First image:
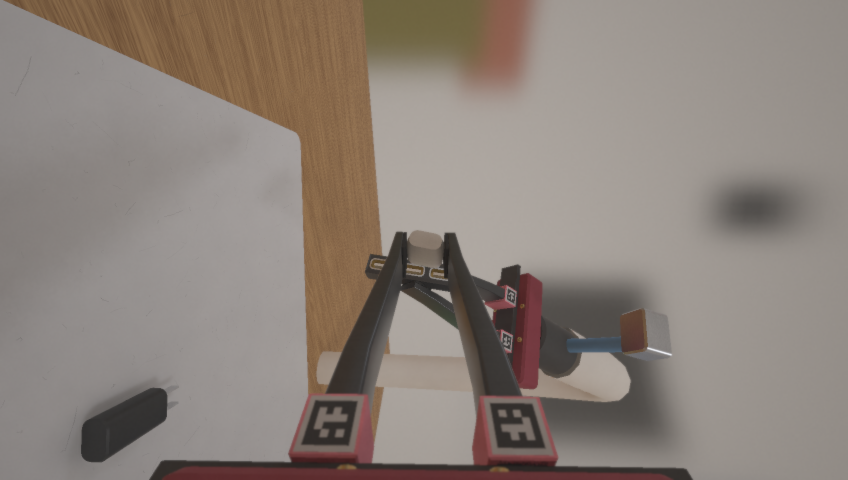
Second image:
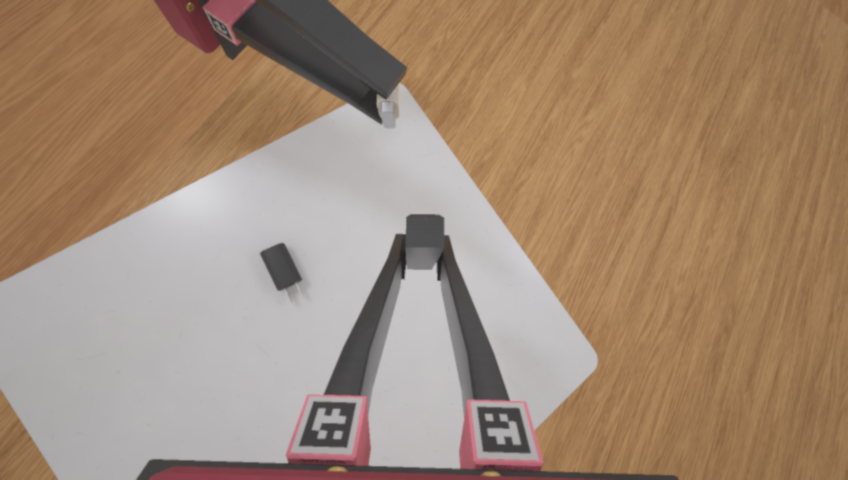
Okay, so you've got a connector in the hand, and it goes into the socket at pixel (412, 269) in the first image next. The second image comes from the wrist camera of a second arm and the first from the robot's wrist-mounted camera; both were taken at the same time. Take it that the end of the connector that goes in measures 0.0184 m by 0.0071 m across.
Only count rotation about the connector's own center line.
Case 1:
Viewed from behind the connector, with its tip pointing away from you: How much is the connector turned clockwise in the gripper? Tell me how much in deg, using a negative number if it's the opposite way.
12
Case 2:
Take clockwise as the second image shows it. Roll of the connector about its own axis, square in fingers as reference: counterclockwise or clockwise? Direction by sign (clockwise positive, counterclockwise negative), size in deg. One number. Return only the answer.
-12
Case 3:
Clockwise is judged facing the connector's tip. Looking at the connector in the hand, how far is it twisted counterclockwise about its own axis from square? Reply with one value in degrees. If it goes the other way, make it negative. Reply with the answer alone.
12
